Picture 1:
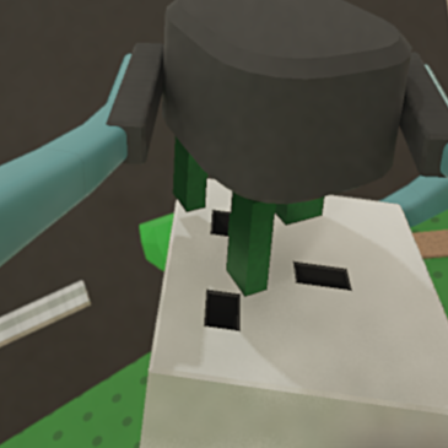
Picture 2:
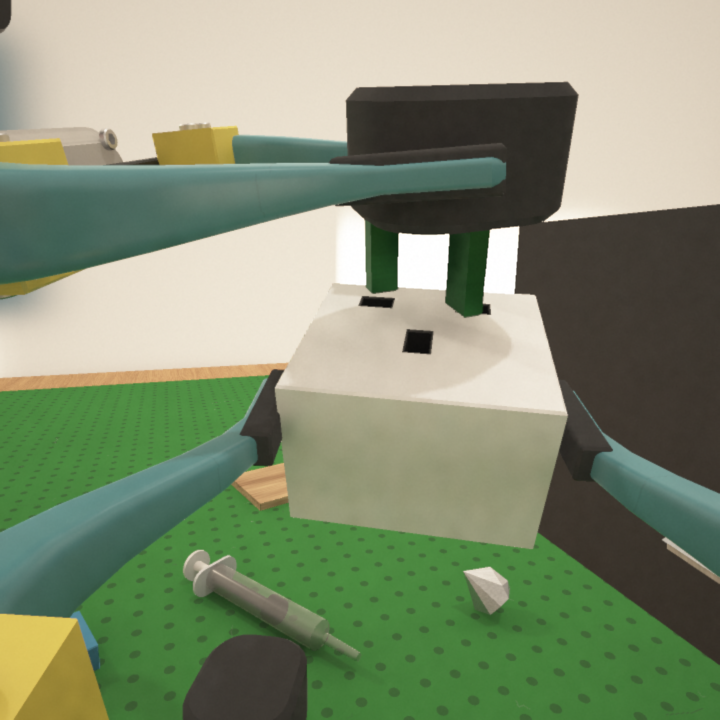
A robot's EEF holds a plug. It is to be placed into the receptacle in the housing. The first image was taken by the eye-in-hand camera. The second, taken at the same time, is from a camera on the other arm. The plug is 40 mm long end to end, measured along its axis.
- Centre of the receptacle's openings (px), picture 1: (278, 269)
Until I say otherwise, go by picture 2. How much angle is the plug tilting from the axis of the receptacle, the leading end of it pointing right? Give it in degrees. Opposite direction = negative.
1
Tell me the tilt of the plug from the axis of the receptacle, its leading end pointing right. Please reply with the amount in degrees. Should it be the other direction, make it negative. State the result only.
1
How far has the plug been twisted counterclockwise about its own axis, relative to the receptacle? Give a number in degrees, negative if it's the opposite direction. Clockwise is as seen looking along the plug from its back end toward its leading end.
29
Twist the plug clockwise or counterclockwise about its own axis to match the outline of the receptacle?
Clockwise
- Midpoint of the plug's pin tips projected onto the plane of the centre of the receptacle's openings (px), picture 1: (258, 249)
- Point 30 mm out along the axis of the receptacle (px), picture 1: (307, 114)
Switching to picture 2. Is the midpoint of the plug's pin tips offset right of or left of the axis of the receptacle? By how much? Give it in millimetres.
5 mm right
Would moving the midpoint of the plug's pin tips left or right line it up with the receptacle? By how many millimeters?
5 mm left
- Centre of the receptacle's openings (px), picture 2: (421, 324)
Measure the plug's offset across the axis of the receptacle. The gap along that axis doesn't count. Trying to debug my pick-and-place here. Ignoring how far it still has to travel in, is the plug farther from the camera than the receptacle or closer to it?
Farther
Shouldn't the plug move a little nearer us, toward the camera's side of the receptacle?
Yes
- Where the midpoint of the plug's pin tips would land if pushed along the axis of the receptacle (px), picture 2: (443, 318)
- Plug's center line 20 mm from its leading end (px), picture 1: (272, 126)
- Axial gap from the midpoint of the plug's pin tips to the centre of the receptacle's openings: 5 mm
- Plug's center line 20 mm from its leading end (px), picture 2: (451, 201)
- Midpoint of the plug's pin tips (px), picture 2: (445, 298)
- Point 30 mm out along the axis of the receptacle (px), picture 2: (429, 178)
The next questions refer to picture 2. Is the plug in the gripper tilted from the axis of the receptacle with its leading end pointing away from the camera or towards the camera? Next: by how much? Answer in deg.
4° towards
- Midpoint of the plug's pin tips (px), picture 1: (262, 226)
